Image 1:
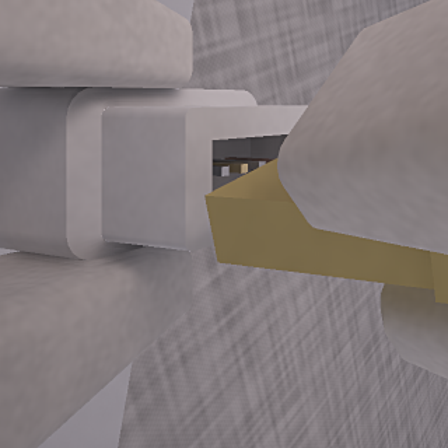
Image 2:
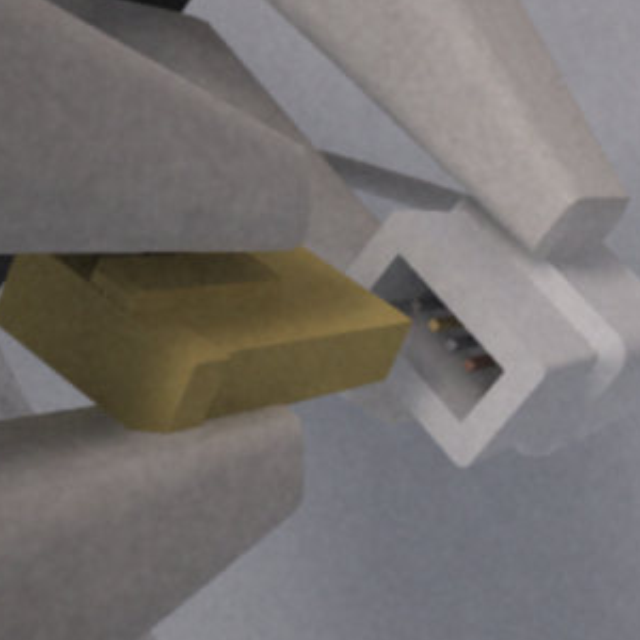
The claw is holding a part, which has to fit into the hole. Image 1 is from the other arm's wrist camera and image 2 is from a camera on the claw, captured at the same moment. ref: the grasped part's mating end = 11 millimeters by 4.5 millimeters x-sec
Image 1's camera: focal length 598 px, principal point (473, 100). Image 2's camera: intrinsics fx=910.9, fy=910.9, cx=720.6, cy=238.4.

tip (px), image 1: (265, 195)
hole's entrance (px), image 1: (268, 167)
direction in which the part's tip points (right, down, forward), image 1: [-0.94, 0.00, 0.35]
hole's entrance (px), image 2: (429, 337)
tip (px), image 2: (341, 307)
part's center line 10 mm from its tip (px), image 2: (217, 323)
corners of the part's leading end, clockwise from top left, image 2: (294, 238), (416, 320), (388, 379), (270, 295)
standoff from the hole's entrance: 3.7 mm
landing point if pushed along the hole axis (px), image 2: (378, 303)
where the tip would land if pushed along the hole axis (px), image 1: (224, 192)

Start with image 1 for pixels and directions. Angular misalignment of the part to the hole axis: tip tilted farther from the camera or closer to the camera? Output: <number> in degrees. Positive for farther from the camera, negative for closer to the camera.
-1

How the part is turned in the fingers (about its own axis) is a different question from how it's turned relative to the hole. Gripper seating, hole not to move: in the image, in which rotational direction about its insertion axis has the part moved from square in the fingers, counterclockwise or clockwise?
Clockwise

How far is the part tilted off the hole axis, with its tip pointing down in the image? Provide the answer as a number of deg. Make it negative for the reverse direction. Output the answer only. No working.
0

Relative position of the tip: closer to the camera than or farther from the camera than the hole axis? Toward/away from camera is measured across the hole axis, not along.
closer

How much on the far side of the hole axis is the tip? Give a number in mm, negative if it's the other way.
-4.4

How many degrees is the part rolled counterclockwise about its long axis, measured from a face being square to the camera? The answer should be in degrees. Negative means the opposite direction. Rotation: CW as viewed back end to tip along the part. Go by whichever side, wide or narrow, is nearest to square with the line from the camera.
25

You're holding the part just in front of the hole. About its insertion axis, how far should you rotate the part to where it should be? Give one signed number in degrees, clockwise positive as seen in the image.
+14°

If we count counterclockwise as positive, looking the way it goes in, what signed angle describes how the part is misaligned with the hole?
14°

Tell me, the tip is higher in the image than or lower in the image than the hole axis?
lower

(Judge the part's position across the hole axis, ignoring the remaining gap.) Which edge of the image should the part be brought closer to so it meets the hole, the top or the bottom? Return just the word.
top
